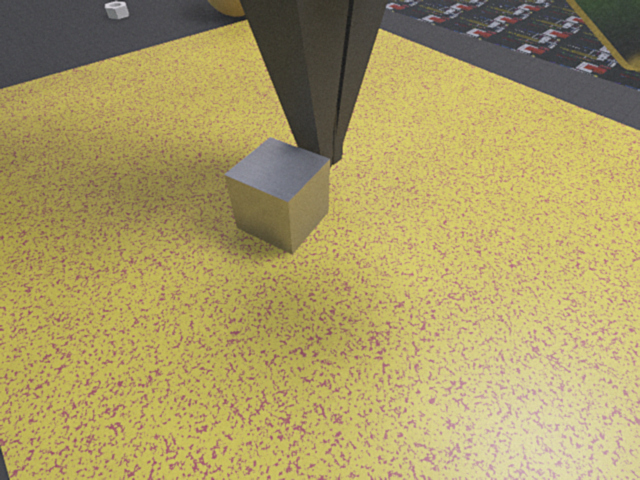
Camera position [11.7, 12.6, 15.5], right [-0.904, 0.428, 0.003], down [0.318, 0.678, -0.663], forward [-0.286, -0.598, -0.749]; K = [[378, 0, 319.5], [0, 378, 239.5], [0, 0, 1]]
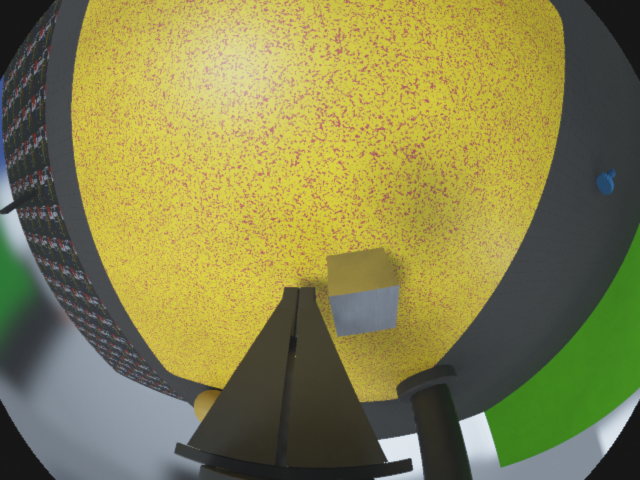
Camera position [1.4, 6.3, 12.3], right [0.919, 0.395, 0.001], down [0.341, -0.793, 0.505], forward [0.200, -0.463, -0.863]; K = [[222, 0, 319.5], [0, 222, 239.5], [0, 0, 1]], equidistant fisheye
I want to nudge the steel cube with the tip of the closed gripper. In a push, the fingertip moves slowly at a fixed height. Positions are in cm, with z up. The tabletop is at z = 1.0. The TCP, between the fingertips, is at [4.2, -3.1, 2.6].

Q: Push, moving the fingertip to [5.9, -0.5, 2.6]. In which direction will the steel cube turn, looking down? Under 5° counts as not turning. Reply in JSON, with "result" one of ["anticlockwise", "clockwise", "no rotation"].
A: {"result": "clockwise"}
